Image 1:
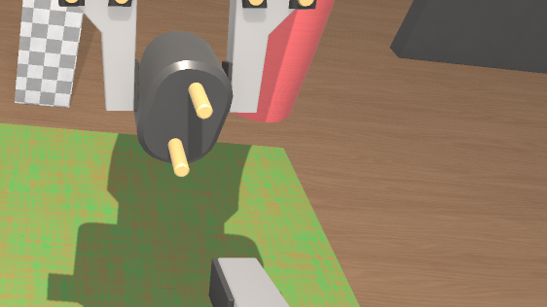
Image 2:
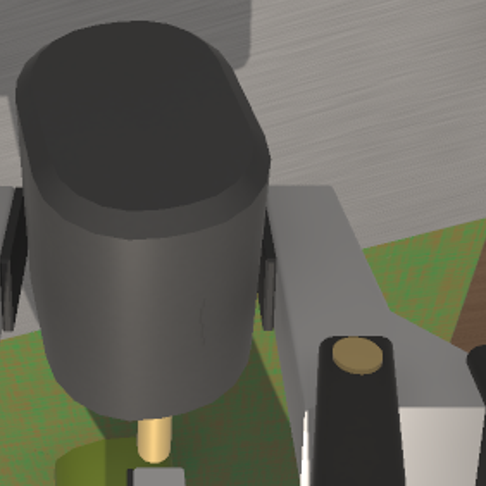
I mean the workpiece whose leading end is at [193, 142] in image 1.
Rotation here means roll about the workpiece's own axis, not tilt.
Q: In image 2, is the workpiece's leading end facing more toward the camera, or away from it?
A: away
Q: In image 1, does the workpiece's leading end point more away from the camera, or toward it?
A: toward
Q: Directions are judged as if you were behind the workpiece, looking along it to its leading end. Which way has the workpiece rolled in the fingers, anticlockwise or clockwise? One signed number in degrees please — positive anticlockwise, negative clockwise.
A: +14
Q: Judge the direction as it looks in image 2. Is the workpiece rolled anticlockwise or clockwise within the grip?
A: anticlockwise
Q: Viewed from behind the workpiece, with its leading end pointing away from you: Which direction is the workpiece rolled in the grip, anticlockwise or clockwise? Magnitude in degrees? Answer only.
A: 14° anticlockwise
